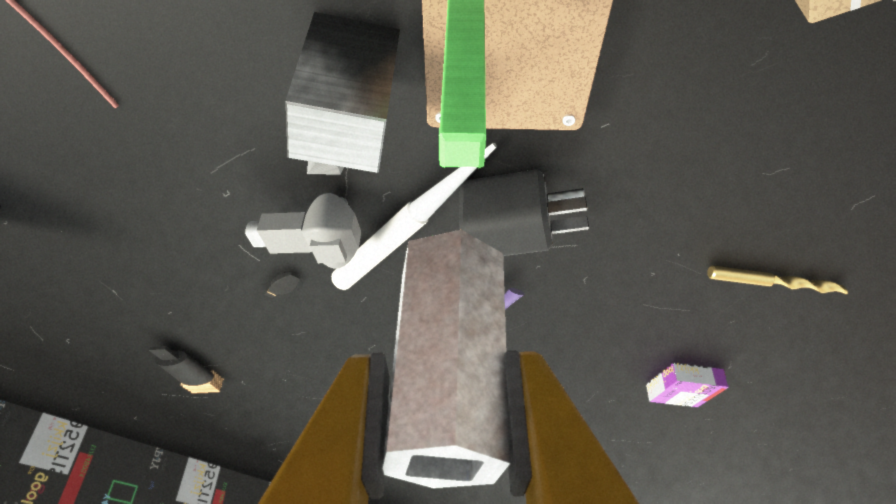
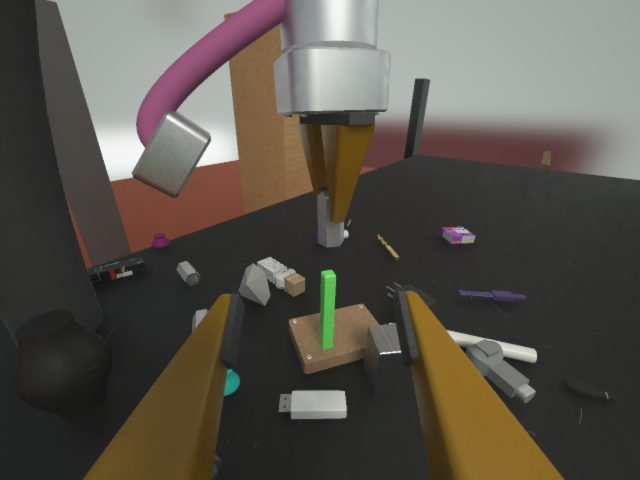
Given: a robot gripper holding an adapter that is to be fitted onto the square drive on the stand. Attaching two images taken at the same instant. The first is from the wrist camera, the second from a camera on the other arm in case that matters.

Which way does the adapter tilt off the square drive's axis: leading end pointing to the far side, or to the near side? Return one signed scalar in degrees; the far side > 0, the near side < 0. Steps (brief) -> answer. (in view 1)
If it were straight, the adapter would be seen about 55° from end-on
It's seen about 53° from end-on
Its back end leans 55 - 53 = 2° to the near side, so its leading end points to the far side
Answer: 2
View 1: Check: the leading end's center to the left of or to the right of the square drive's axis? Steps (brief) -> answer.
Leading end at (451, 262), square drive at (462, 154)
Gap along the axis ≈ 27.2 mm
Pushed straight on, it lands at (455, 155)
Its miss has a component of 6.6 px left
Scale that way ≈ 4.81 px/mm
Offset = 6.6 / 4.81 = 1.4 mm
Answer: left
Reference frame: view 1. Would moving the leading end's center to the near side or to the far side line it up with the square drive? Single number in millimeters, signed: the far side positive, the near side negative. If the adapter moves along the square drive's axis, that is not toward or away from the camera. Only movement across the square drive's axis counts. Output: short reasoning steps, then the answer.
View 1: leading end at (451, 262), square drive at (462, 154)
View 2: leading end at (330, 241), square drive at (328, 272)
Let g be the gap along the axis, d the offset away from view 1's camera, and s the offset to the right in view 1
s ≈ -1.4 mm
In view 1 it looks 19.1 mm out along the axis: 0.69 g + 0.72 d + 0.01 s = 19.1
In view 2 it looks 0.9 mm across the axis (right is positive): 0.93 d - 0.37 s = 0.9
Solving: g = 27.3 mm, d = 0.4 mm
Answer: -0.4
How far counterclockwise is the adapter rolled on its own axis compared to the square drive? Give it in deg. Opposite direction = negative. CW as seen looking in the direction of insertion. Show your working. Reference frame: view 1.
Across its leading end, its midline runs from (405, 256) to (496, 268)
Matched to the square drive, that would run from (405, 261) to (497, 263)
So it's rolled about 9° clockwise
Answer: -9
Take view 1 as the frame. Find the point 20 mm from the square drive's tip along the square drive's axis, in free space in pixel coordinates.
(460, 229)
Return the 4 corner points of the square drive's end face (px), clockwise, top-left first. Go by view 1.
(442, 139), (482, 140), (480, 168), (443, 167)
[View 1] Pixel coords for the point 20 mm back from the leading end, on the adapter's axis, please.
(447, 363)
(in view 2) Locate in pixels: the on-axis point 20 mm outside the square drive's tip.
(329, 249)
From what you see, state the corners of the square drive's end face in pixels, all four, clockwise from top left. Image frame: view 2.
(322, 270), (331, 269), (335, 274), (325, 276)
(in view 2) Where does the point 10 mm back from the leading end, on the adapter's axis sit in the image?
(331, 229)
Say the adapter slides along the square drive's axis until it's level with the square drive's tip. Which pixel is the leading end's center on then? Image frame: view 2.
(329, 273)
